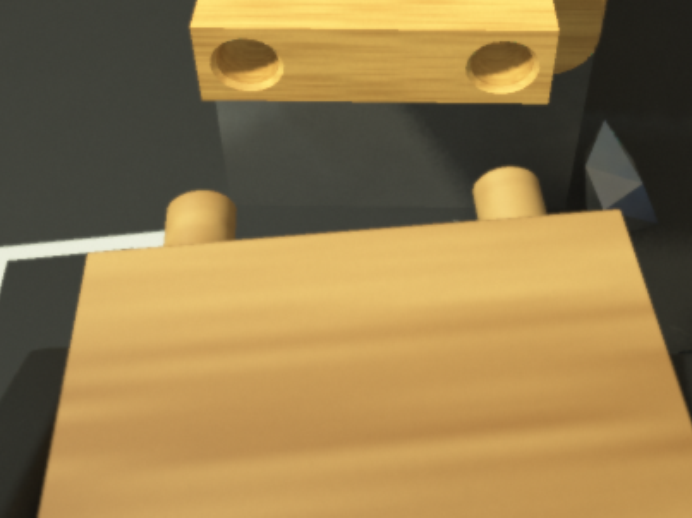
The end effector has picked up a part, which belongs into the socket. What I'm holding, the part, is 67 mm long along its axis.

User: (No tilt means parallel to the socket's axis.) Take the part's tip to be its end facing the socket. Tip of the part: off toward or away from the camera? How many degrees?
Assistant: Toward, 3°
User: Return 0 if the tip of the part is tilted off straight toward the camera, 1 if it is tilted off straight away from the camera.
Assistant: 0
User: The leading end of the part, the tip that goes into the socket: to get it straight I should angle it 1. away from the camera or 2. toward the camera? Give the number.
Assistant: 1
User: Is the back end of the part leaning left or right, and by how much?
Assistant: Right, 6°
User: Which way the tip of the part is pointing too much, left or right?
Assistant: It points too much to the left.
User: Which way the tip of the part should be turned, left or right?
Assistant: It should be turned to the right.
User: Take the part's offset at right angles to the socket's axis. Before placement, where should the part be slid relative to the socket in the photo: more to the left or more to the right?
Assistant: It should be slid more to the right.
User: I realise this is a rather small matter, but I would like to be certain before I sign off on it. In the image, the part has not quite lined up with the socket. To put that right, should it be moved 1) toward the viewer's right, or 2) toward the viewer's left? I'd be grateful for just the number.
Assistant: 1
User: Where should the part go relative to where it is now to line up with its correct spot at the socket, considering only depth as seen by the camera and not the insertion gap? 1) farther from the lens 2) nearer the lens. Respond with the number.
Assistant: 1
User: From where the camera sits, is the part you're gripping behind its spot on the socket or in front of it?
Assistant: In front
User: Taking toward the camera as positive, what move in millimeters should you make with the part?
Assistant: -2 mm
